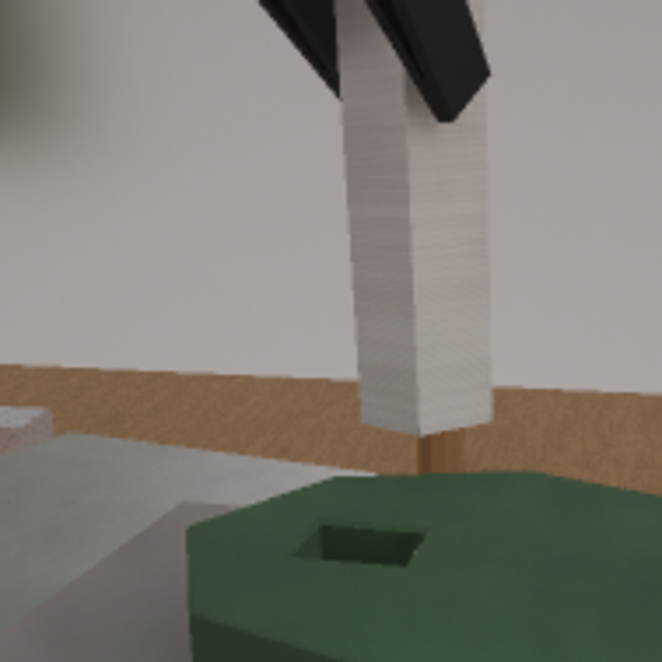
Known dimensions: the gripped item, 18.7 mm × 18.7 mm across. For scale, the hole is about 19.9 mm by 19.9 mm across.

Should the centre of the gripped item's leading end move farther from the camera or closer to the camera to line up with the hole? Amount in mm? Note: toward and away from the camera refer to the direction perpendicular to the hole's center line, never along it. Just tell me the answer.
closer, 41 mm
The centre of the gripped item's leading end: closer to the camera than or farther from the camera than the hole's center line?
farther
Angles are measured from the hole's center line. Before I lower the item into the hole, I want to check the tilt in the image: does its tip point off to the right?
Yes
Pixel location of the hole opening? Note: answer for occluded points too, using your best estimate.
(359, 541)
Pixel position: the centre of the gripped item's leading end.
(426, 422)
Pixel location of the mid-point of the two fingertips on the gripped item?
(421, 99)
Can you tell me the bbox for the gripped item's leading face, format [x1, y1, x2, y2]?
[361, 409, 492, 436]
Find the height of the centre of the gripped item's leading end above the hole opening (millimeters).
11 mm
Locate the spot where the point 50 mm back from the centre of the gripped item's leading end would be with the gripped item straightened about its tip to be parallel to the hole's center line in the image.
(429, 144)
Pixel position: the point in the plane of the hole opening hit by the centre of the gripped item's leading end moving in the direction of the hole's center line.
(426, 478)
